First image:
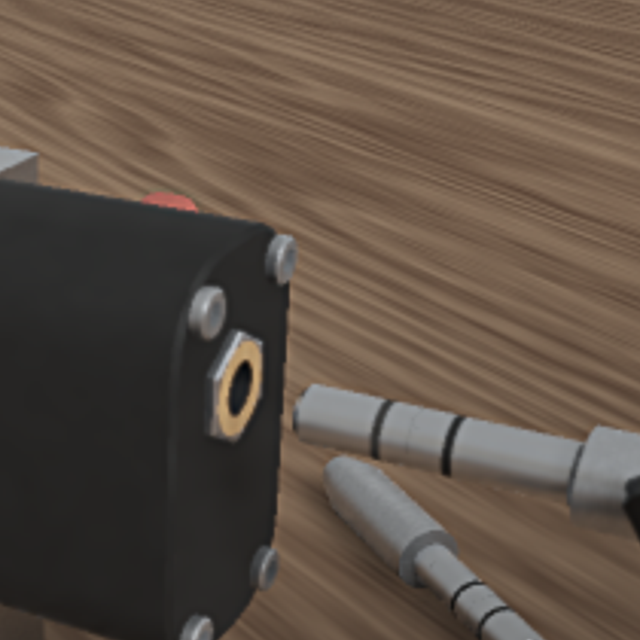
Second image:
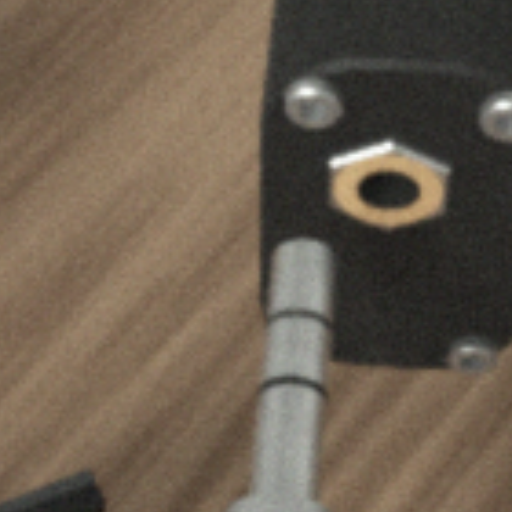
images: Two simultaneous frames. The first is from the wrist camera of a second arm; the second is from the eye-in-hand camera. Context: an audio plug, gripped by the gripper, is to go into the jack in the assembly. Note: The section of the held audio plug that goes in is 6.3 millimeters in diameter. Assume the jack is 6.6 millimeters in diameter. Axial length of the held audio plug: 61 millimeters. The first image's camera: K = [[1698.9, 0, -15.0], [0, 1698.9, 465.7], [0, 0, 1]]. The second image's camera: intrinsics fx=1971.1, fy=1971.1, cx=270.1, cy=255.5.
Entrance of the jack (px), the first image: (240, 388)
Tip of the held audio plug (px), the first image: (300, 411)
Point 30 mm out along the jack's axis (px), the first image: (501, 447)
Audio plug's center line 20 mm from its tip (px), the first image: (485, 453)
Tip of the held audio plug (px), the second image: (306, 252)
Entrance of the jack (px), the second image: (388, 190)
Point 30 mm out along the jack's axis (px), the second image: (372, 442)
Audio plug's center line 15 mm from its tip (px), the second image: (294, 380)
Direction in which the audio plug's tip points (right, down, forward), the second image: [0.08, -0.80, 0.60]
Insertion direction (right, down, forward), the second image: [0.08, -0.80, 0.60]
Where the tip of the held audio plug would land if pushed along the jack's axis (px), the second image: (314, 168)
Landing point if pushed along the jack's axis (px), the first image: (210, 390)

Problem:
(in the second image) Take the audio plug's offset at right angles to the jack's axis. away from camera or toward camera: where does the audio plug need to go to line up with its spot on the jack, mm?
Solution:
away from camera, 3 mm

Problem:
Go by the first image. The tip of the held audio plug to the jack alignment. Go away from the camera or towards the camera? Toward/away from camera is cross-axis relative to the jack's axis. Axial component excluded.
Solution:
Away

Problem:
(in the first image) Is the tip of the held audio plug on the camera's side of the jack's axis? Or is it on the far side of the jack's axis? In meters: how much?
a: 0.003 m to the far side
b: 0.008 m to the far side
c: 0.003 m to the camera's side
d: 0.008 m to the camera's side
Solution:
d
